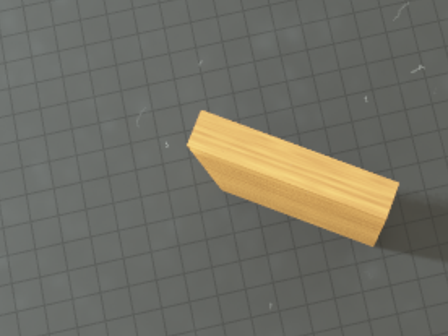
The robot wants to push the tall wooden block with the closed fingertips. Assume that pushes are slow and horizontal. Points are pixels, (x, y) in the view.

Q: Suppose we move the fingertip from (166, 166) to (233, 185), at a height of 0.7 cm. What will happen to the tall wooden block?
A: It slides along with almost no turn.
